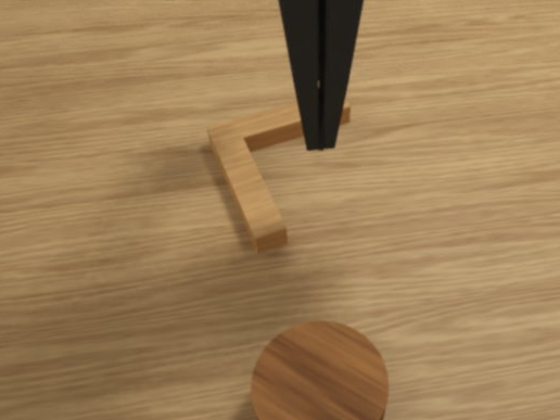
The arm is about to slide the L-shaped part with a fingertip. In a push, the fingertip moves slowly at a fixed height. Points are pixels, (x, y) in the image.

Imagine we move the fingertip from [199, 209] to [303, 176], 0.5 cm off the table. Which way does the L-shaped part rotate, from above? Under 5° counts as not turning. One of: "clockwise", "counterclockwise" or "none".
counterclockwise
